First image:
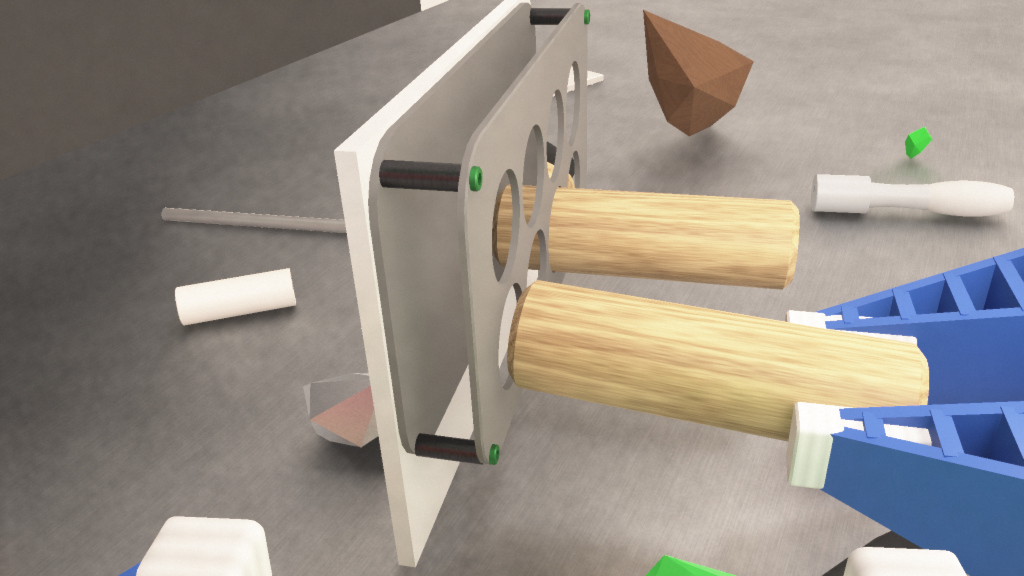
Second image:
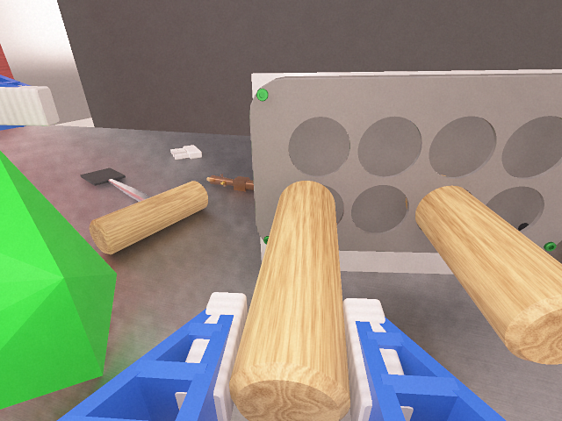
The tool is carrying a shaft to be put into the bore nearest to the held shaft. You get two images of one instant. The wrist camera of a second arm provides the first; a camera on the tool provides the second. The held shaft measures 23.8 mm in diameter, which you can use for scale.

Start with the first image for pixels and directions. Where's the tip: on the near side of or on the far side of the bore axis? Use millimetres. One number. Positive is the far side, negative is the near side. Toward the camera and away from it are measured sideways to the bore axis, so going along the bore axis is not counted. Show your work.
The first image: tip at [520, 332], bore at [511, 336]
The second image: tip at [306, 204], bore at [316, 210]
Let g be the gap along the axis, d the offset away from the first image's camera, and s the offset downward in the first image
s ≈ -1.1 mm
In the first image it looks 1.8 mm out along the axis: 0.98 g + 0.21 d = 1.8
In the second image it looks -3.8 mm across the axis (right is positive): 0.74 d - 0.67 s = -3.8
Solving: g = 3.2 mm, d = -6.1 mm
Final answer: -6.1
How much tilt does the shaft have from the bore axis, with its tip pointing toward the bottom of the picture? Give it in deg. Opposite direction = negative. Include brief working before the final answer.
Tip at [520, 332]
50 mm back along its center line: [754, 375]
If it were straight, that would be at [756, 355]
The difference has a component of 20.4 px toward the bottom of the picture
At about 4.88 px/mm, that's 20.4 / 4.88 = 4.2 mm
Its rear end leans asin(4.2 / 50) = 5° that way, so its tip points toward the top of the picture
Final answer: -5
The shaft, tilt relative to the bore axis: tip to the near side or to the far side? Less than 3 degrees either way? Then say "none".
none
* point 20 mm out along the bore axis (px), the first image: [599, 345]
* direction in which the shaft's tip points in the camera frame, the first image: [-0.96, -0.16, 0.24]
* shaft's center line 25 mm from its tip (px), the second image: [303, 238]
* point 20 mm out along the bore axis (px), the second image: [318, 233]
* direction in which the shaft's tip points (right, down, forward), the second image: [0.12, -0.50, 0.86]
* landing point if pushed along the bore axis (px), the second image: [306, 201]
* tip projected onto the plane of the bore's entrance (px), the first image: [506, 330]
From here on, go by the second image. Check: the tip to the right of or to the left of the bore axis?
left
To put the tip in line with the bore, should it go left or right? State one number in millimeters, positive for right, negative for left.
3.9
